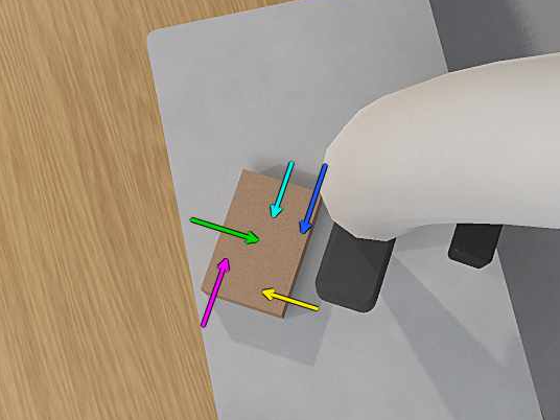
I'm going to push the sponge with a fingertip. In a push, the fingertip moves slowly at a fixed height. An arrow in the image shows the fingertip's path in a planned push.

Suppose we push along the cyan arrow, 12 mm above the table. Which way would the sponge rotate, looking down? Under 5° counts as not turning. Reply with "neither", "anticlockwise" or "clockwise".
neither
